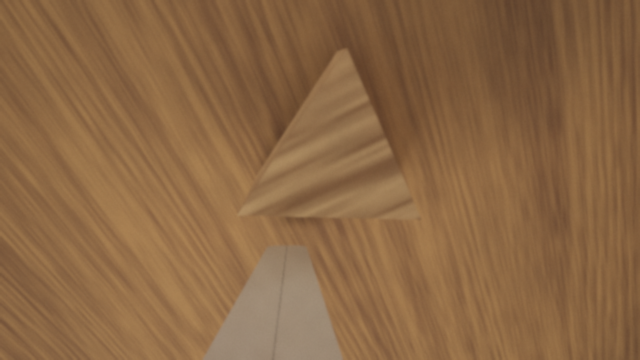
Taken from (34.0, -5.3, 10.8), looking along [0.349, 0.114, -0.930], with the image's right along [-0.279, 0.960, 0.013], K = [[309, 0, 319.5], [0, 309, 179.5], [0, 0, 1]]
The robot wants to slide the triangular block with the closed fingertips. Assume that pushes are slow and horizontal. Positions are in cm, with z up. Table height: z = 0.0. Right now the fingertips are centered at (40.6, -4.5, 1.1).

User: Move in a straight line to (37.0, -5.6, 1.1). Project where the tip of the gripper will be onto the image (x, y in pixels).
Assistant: (282, 152)

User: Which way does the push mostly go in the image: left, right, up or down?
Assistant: up

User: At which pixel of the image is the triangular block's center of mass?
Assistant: (331, 151)

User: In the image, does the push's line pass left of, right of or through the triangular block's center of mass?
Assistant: Left of it

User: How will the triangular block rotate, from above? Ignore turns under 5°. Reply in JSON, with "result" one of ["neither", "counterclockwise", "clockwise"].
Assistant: {"result": "clockwise"}
